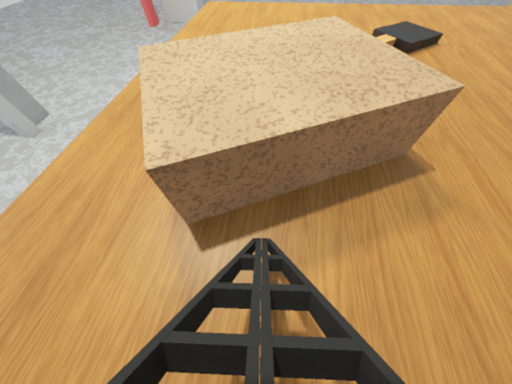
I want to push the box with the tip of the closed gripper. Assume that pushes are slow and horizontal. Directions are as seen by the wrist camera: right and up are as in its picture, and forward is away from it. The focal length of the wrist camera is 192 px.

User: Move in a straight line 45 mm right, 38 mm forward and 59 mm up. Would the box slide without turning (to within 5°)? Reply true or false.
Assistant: false
